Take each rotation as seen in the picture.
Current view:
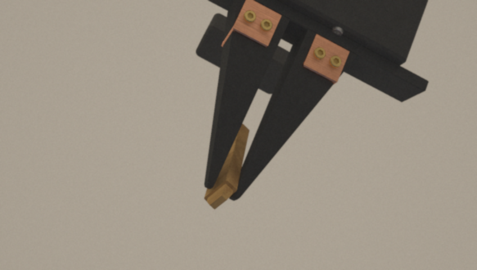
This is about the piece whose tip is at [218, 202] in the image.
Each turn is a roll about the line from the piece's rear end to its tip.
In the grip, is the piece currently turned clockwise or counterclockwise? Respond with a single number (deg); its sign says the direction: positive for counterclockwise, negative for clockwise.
-19
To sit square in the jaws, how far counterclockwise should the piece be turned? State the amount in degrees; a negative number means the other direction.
19
